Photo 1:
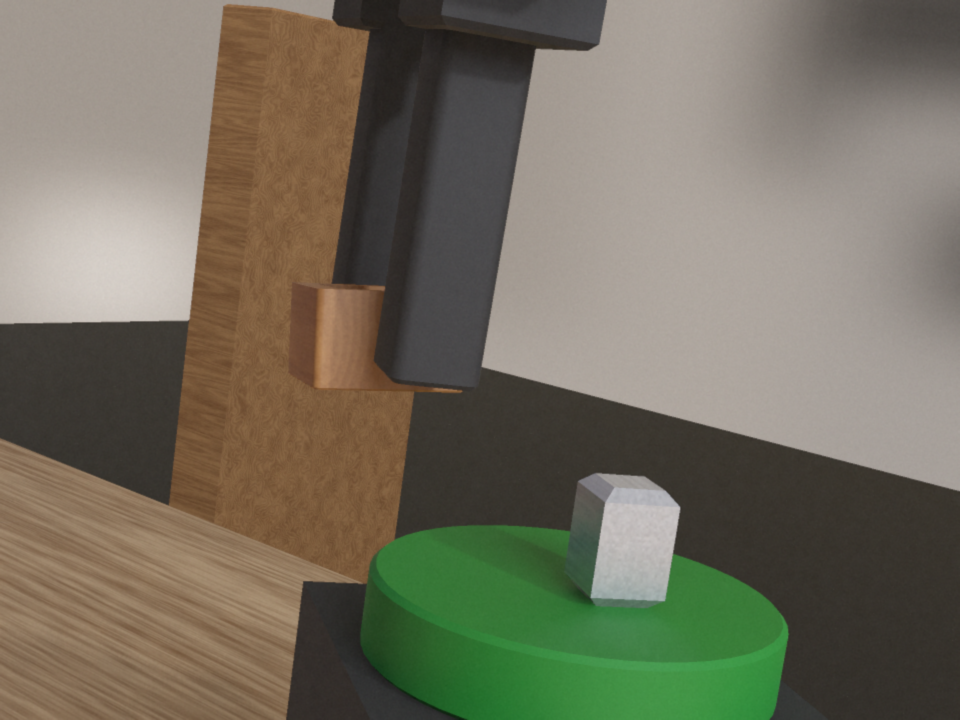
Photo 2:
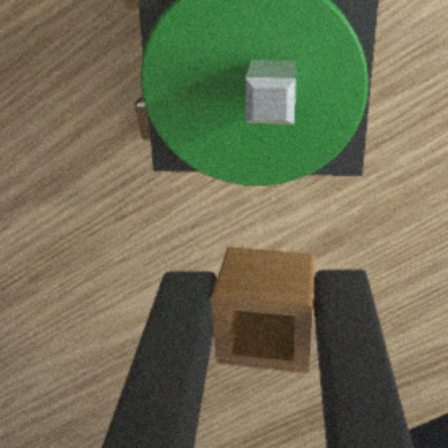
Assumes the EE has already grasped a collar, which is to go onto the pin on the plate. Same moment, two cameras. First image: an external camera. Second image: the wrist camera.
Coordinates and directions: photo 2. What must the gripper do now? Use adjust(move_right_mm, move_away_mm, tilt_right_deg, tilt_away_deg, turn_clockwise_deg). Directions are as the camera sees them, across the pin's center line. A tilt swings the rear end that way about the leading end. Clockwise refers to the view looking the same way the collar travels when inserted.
adjust(-4.2, -43.9, 5, -4, 1)
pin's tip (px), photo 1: [630, 482]
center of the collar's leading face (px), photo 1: [373, 383]
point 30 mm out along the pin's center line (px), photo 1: [659, 296]
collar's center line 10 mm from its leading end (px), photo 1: [376, 316]
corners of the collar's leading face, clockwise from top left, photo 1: [286, 373], [425, 377], [465, 392], [313, 389]
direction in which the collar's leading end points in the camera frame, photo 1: [-0.05, 1.00, 0.08]
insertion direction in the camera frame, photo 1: [-0.14, 0.98, 0.15]
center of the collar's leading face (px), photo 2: [270, 282]
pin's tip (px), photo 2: [269, 104]
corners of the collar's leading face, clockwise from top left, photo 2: [226, 245], [315, 252], [312, 316], [230, 308]
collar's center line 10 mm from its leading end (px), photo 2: [264, 318]
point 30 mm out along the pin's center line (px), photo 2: [260, 168]
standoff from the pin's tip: 12.7 mm
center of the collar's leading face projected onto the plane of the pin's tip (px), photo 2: [272, 246]
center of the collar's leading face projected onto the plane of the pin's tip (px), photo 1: [362, 465]
